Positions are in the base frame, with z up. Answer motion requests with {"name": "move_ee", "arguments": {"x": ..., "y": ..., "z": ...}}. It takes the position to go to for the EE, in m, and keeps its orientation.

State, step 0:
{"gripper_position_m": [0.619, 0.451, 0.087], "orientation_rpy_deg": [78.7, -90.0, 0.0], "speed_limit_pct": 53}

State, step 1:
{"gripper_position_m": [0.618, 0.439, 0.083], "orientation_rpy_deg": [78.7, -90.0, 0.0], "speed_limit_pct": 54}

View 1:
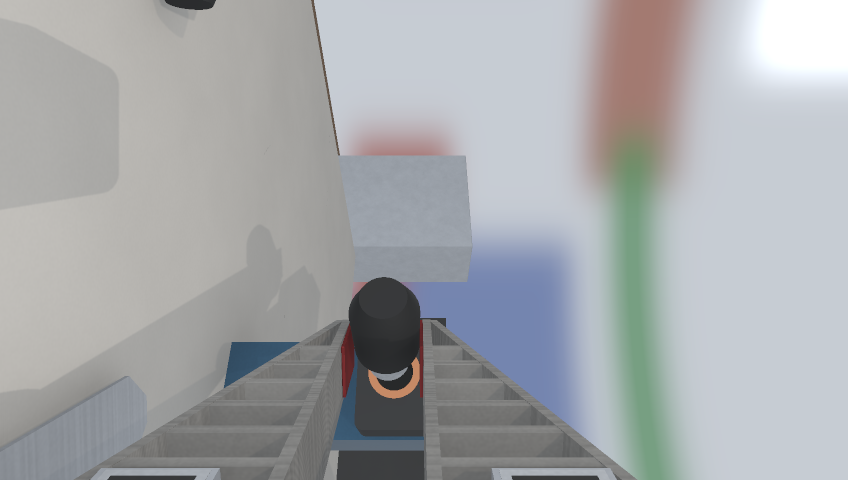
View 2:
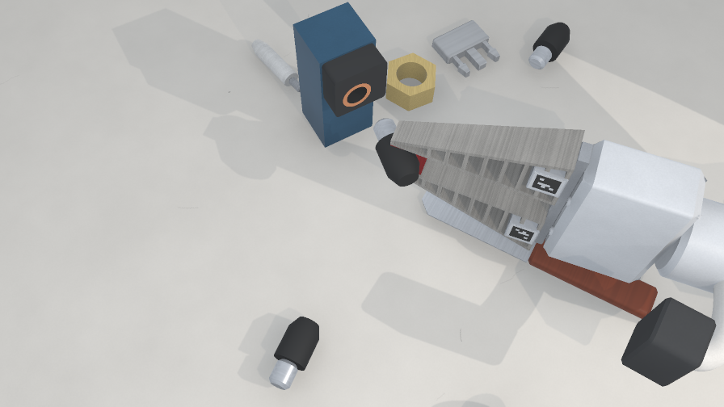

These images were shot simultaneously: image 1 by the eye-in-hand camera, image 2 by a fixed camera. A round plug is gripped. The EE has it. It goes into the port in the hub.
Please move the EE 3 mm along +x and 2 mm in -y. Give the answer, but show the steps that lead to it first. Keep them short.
Now at [0.618, 0.439, 0.083]
Move by [0.003, -0.002, 0.000]
x: 0.618 + 0.003 = 0.621
y: 0.439 - 0.002 = 0.437
z: 0.083 + 0.000 = 0.083
=> {"name": "move_ee", "arguments": {"x": 0.621, "y": 0.437, "z": 0.083}}
